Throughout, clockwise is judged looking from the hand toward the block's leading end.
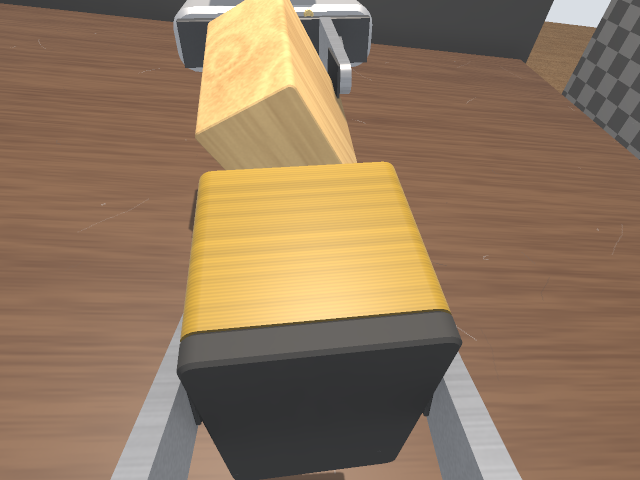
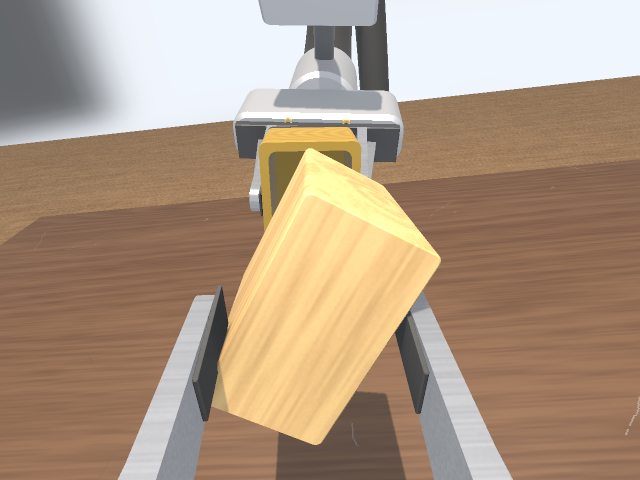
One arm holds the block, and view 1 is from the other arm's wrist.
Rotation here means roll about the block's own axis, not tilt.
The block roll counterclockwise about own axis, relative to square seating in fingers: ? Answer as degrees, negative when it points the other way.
-28
